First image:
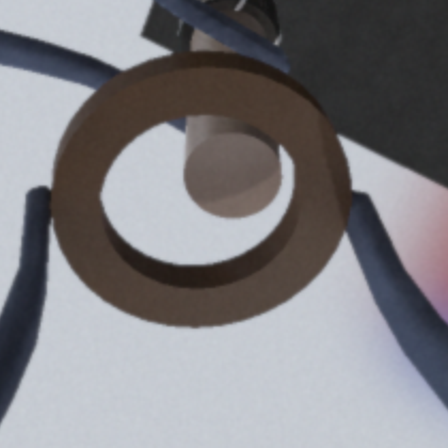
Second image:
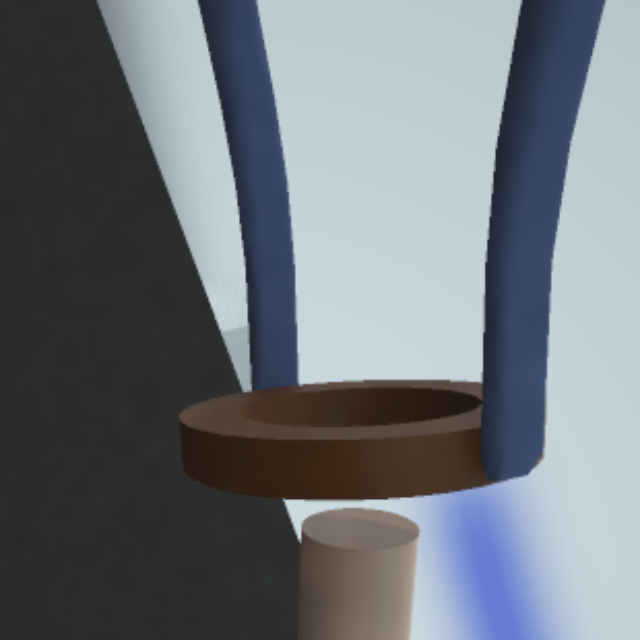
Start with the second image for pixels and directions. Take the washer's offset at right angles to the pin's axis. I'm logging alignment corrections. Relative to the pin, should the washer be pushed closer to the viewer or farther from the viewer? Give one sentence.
It should be pushed farther from the viewer.

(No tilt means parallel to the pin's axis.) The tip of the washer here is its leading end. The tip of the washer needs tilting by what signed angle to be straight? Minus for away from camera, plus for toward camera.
-5°

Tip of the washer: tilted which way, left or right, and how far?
4° to the right

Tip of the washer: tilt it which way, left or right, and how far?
4° to the left

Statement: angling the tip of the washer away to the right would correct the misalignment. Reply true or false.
false
